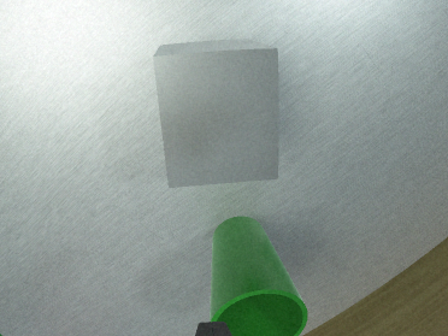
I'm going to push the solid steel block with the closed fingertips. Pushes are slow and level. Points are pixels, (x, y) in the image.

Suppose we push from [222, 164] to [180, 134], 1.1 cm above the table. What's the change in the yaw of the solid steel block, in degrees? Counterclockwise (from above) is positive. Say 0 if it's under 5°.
-13
